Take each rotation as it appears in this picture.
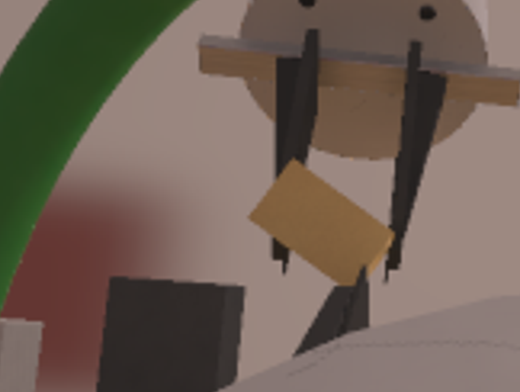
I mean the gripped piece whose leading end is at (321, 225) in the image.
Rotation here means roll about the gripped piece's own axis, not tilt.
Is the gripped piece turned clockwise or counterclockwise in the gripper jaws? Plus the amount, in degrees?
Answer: Clockwise, 31°

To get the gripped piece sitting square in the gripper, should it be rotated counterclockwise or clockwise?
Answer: Counterclockwise
